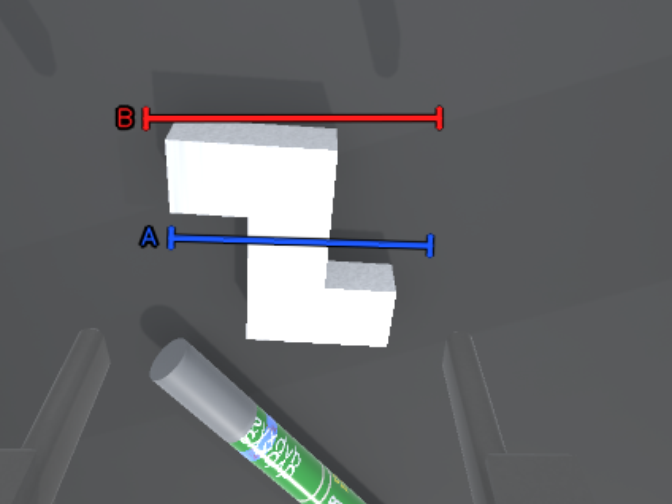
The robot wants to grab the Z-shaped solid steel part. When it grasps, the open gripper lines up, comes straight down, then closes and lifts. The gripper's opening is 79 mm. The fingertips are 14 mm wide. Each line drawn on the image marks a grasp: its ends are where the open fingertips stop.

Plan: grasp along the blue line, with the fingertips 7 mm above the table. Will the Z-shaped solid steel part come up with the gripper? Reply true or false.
true
